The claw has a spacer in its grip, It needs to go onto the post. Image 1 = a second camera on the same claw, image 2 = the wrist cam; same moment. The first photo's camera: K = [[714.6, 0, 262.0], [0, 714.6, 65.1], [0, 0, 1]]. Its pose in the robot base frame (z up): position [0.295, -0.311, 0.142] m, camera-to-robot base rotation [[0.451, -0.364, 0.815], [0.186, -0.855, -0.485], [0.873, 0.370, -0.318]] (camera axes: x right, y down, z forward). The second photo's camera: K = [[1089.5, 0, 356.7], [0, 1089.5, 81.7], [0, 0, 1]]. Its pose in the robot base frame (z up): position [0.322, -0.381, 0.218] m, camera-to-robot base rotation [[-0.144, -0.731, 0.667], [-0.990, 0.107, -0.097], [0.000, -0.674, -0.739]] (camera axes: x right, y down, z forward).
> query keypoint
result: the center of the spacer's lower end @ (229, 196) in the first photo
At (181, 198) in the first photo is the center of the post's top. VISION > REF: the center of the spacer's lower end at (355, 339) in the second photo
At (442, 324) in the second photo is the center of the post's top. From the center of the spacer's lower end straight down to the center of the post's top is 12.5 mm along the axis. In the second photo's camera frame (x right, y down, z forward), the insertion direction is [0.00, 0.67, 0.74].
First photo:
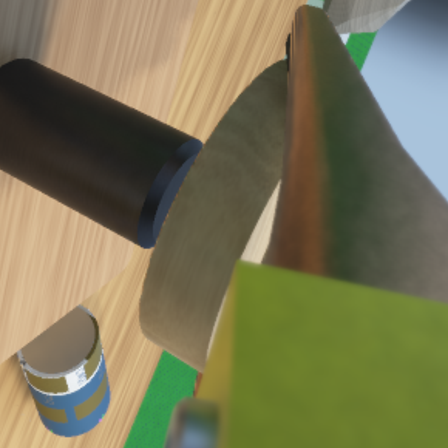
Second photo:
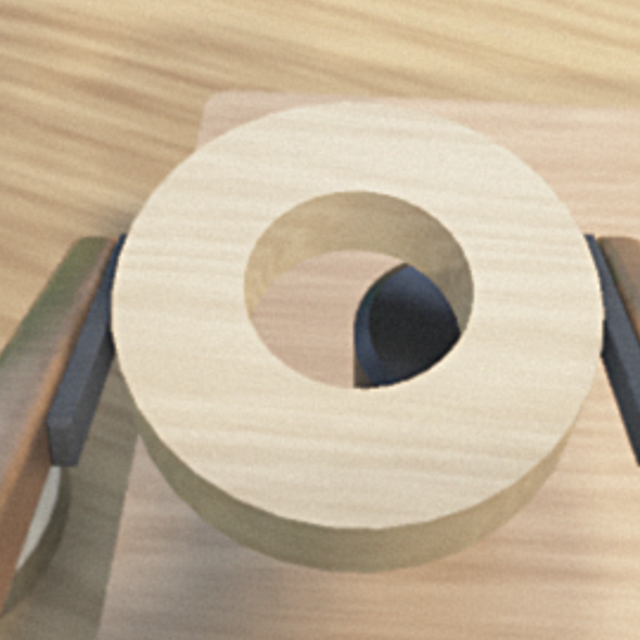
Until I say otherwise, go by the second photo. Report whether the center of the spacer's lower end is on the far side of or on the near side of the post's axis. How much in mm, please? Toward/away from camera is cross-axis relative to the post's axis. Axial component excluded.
Near side, 10.0 mm
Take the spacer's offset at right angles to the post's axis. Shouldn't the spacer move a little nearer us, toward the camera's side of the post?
No
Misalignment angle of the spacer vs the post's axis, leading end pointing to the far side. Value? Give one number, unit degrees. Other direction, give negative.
-0.9
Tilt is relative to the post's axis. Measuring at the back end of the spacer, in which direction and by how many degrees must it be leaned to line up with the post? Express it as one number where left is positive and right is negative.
+2.1°
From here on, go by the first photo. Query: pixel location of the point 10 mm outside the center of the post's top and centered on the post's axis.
(226, 221)
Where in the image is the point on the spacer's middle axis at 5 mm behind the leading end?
(254, 210)
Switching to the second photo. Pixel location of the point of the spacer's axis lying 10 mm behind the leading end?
(358, 292)
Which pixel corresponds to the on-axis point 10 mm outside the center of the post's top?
(447, 281)
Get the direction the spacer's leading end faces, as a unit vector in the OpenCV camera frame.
[-0.04, 0.68, 0.73]
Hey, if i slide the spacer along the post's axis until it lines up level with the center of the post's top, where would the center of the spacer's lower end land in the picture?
(355, 390)
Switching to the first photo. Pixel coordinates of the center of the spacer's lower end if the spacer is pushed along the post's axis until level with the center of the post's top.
(167, 166)
